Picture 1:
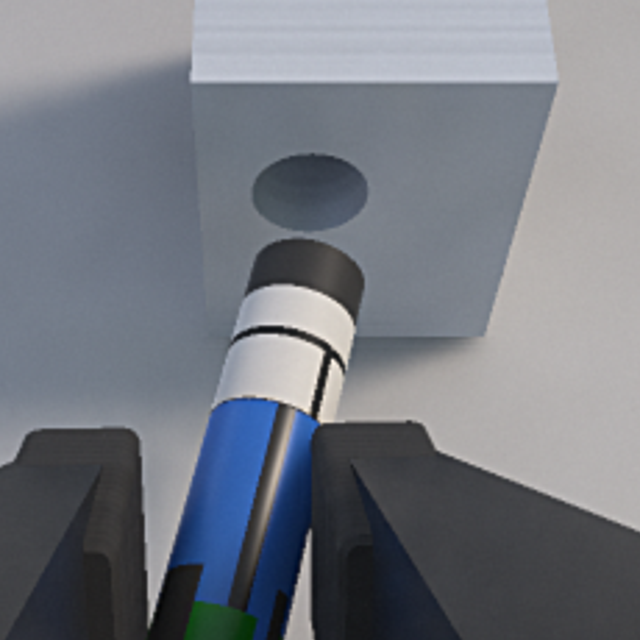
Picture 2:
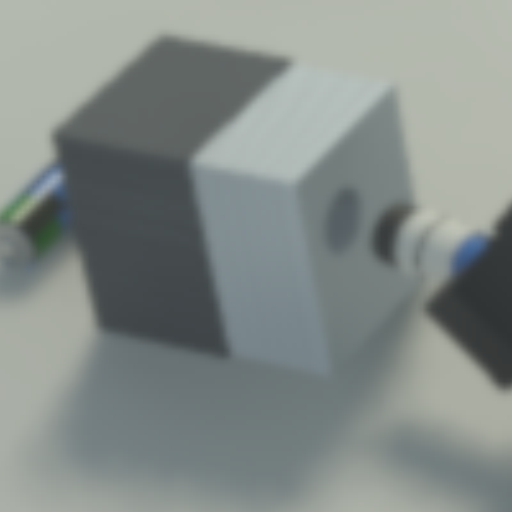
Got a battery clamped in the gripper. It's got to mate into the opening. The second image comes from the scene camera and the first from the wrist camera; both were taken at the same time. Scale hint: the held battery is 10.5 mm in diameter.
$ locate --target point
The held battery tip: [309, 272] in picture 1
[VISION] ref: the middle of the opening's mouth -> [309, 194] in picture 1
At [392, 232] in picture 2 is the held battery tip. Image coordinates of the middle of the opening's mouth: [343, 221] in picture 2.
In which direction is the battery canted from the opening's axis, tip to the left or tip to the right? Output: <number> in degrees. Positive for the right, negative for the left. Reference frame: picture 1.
+12
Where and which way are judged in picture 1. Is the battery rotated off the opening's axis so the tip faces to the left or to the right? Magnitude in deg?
Right, 12°
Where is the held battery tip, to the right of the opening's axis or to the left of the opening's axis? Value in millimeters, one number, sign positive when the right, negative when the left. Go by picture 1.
0
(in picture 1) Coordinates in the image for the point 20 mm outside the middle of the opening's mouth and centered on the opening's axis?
[312, 370]
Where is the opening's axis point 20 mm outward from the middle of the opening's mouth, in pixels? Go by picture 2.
[449, 243]
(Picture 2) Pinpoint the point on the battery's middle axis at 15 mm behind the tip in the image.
[461, 258]
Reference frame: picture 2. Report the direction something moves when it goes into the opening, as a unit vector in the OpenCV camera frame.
[-0.93, -0.18, 0.32]
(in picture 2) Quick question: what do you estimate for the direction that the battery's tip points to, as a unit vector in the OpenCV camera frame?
[-0.83, -0.28, 0.48]
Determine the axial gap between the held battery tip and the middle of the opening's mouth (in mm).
9 mm
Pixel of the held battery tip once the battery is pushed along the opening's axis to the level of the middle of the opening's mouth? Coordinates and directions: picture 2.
[343, 221]
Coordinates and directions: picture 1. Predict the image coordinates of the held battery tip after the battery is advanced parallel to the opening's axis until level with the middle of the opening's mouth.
[308, 194]
